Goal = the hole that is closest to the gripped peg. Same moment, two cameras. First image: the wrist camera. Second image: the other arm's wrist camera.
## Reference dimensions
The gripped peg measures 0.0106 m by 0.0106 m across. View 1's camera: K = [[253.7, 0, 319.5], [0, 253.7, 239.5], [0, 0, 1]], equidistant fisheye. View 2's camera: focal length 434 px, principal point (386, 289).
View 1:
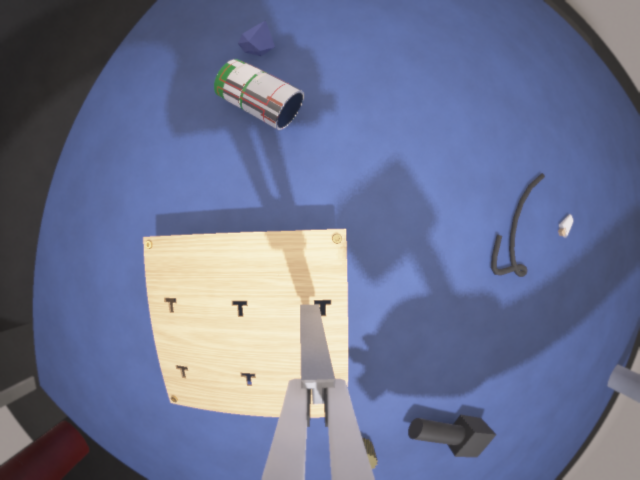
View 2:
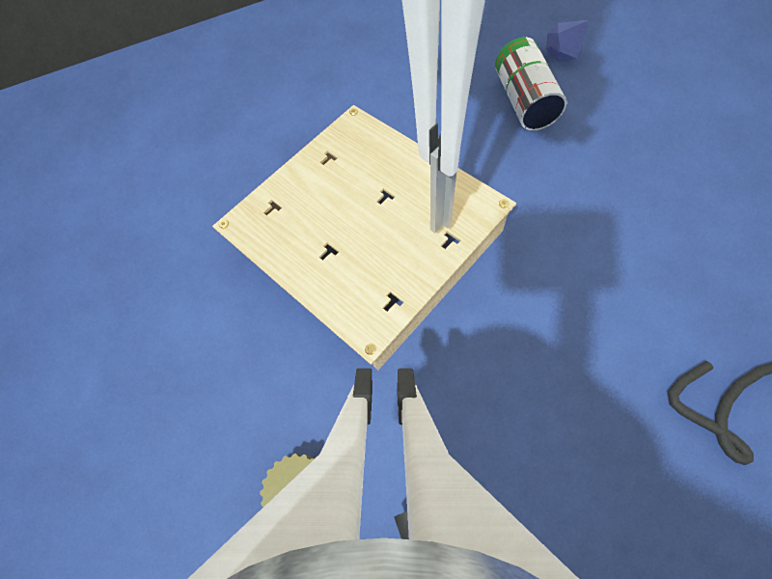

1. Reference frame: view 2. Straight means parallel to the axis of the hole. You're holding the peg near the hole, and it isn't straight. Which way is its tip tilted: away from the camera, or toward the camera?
away

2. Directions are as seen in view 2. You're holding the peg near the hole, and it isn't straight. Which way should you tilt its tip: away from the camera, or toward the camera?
toward

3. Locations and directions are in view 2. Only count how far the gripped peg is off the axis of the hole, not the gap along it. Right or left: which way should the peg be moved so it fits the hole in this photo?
right

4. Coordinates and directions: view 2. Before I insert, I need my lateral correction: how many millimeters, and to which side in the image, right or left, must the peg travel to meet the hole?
6.4 mm, right

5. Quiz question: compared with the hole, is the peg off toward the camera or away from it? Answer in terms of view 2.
Away from it
